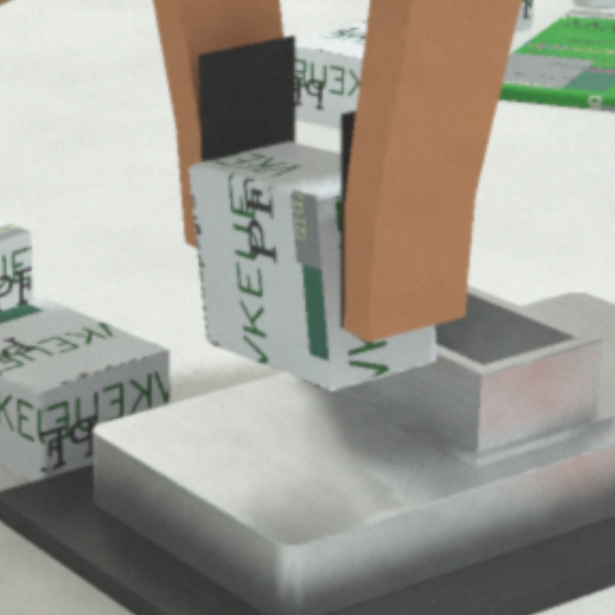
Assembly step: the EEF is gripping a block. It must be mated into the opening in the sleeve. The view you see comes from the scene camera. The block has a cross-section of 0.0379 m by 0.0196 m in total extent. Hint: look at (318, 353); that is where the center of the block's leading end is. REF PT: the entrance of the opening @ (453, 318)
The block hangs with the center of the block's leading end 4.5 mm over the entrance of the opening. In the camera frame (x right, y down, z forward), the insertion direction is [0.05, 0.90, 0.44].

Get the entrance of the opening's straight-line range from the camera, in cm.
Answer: 41.2 cm
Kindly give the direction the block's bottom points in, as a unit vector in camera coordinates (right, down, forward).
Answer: [0.13, 0.93, 0.35]
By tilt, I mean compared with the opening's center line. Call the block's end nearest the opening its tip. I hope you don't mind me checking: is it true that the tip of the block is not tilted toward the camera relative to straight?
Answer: No
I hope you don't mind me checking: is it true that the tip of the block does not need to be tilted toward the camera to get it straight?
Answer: Yes
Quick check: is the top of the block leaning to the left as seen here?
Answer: Yes.
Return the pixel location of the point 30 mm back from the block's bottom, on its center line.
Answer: (303, 172)
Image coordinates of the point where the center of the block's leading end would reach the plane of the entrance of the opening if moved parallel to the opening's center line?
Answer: (317, 379)
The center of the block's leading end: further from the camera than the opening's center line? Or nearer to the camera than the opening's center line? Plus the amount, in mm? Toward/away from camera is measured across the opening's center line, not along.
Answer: nearer, 29 mm
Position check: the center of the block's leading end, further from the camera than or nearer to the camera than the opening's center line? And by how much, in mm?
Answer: nearer, 29 mm
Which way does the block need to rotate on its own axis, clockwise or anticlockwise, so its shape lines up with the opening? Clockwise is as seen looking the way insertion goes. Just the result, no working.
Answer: anticlockwise
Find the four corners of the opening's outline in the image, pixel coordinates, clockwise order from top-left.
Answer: (336, 299), (426, 275), (577, 337), (483, 365)
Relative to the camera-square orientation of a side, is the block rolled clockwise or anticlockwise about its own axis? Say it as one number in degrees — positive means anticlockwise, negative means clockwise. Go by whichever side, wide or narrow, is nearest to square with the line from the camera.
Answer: 32
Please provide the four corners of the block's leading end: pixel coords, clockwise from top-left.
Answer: (211, 344), (304, 319), (431, 362), (333, 390)
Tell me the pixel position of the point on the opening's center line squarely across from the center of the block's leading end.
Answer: (454, 293)
